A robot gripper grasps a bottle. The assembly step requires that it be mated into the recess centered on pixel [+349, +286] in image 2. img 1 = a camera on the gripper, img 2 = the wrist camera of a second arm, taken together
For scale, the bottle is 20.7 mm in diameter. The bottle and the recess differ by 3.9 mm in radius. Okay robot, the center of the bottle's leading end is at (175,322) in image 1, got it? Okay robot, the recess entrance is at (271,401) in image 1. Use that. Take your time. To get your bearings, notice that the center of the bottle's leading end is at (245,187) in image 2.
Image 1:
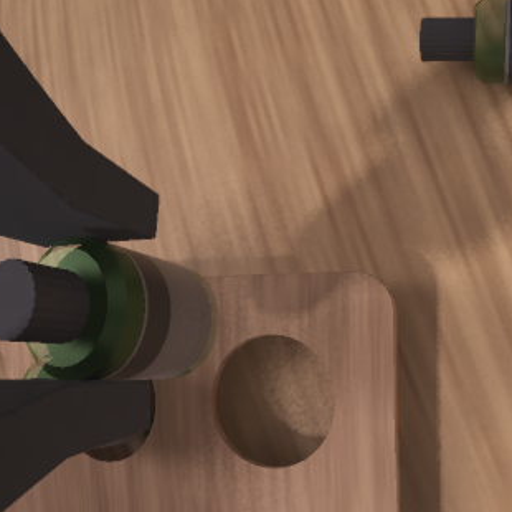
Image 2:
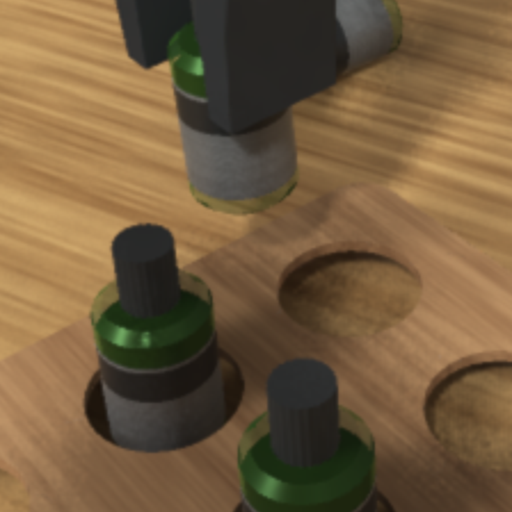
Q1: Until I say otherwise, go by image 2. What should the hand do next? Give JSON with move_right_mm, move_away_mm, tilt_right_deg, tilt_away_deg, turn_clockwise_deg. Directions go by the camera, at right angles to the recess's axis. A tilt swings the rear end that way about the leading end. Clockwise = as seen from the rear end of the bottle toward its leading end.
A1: {"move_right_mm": 18.8, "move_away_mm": -5.9, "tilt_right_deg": 2, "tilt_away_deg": 1, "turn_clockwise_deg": 0}
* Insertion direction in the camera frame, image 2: [0.02, 0.83, 0.55]
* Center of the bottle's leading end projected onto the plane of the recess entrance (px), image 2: (252,274)
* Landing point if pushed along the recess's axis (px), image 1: (220,328)
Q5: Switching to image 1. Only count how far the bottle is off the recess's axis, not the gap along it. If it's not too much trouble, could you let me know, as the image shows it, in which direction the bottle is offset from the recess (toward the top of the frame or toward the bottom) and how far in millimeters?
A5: Toward the top of the frame, 15.5 mm
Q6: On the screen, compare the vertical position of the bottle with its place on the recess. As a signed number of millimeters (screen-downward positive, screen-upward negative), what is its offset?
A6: -15.5 mm
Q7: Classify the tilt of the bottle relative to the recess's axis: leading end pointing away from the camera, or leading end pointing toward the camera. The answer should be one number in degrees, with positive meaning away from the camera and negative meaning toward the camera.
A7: -2.1
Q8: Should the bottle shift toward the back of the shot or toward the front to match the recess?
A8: Toward the front
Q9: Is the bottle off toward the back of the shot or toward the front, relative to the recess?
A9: Toward the back
